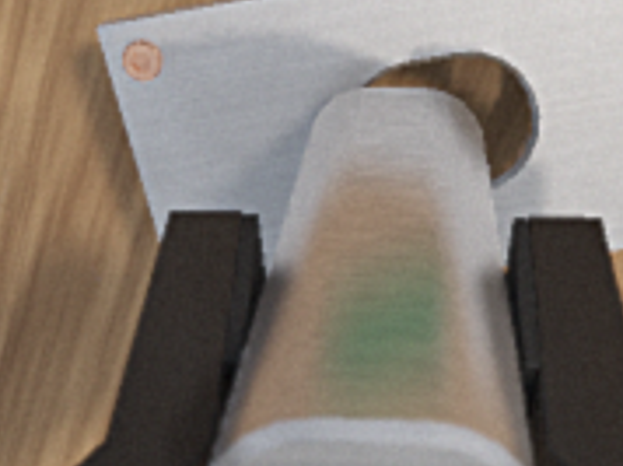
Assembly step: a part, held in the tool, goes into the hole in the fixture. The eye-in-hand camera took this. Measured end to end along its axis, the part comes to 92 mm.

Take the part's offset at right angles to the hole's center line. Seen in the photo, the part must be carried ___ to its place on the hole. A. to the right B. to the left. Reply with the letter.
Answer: A
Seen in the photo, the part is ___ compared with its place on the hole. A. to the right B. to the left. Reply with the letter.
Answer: B
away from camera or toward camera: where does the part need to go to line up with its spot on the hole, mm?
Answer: toward camera, 0.9 mm
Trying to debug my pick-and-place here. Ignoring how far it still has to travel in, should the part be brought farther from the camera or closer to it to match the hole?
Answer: Closer
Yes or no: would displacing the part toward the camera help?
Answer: Yes
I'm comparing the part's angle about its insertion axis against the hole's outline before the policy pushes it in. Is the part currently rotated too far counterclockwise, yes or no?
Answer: No.
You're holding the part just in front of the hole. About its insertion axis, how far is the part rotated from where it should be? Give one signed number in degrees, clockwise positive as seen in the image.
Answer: +10.5°
